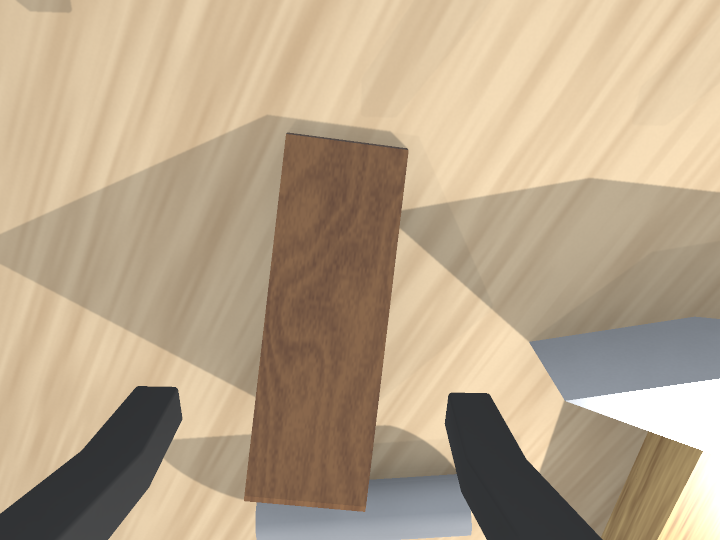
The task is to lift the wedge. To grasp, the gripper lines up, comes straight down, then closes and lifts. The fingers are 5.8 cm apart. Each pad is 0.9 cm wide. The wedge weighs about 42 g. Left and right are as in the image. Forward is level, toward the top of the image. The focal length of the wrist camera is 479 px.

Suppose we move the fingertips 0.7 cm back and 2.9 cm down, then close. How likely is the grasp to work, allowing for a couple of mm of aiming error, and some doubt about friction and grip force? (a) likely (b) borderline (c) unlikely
a

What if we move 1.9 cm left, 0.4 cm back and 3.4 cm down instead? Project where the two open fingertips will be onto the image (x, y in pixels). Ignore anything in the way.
[156, 339] and [359, 344]
